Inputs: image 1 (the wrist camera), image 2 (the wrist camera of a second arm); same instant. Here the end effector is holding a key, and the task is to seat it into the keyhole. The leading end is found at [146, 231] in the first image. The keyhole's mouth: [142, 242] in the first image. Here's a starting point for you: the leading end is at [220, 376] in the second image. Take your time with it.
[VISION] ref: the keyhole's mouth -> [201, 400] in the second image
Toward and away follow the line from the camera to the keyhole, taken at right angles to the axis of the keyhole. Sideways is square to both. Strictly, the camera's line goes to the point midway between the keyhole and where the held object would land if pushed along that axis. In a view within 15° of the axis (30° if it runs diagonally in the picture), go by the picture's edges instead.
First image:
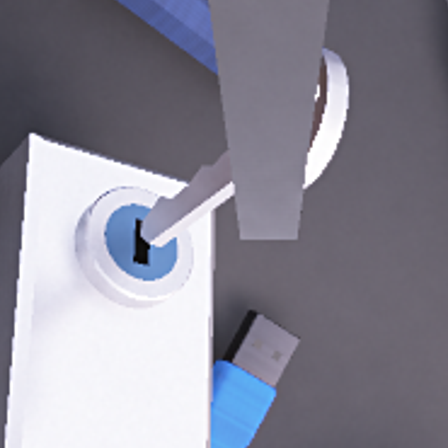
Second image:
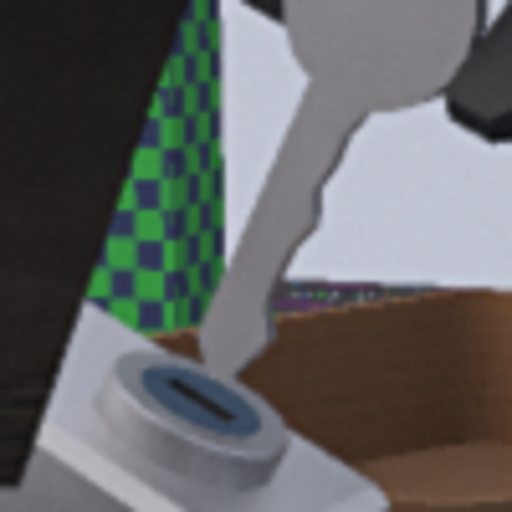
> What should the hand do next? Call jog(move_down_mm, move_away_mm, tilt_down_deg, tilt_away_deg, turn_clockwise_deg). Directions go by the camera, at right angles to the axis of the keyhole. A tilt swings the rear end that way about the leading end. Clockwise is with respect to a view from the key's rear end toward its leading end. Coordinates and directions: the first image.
jog(0.8, 0.2, -1, 1, 0)

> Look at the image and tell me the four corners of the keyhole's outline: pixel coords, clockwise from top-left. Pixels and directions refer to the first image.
[135, 218], [150, 222], [148, 266], [133, 262]

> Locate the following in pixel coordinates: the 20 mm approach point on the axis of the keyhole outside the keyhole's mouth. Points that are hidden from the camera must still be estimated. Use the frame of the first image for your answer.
[205, 191]

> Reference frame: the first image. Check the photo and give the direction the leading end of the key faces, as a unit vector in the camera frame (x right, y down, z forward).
[-0.55, 0.29, 0.79]

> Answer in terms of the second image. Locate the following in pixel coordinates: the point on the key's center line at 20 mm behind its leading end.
[298, 199]

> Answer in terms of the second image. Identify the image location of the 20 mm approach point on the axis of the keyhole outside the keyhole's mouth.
[282, 227]

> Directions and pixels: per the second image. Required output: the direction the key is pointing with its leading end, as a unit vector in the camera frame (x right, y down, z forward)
[-0.35, 0.87, 0.35]

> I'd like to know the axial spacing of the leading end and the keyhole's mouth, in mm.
3

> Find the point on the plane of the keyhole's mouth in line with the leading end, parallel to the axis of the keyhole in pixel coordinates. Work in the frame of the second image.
[208, 401]

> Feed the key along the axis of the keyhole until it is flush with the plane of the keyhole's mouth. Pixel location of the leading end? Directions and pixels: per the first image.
[138, 238]
